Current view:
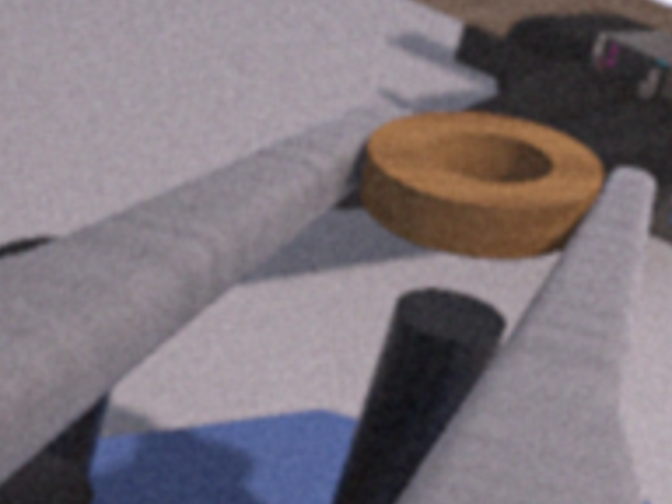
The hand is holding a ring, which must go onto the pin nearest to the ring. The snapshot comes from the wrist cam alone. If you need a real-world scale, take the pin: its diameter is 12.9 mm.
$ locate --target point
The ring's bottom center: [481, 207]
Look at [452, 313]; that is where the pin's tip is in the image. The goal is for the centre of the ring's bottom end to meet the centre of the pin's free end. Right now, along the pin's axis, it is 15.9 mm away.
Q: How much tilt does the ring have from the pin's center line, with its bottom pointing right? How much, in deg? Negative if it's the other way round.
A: 7
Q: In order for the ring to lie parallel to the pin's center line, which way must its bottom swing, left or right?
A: Left
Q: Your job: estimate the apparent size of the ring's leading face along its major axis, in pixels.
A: 233
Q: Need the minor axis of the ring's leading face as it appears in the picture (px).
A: 98
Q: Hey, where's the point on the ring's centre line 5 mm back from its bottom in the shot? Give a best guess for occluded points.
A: [488, 166]
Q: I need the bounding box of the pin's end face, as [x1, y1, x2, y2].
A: [395, 287, 507, 341]
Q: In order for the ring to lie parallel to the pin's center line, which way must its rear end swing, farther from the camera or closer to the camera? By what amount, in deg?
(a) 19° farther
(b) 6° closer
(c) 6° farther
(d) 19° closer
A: c
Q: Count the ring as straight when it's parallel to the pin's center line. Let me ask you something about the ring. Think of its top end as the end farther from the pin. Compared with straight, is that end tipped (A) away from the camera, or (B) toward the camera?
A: B
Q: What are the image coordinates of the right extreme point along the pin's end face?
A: [506, 327]
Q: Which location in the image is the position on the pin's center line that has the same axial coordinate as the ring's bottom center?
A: [492, 193]
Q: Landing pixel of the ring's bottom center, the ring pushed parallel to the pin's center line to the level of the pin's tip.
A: [439, 331]
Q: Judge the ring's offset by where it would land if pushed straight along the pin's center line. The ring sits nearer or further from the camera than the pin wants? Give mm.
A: Nearer, 5 mm.
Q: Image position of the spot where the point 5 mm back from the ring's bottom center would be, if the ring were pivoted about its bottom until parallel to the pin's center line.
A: [494, 166]
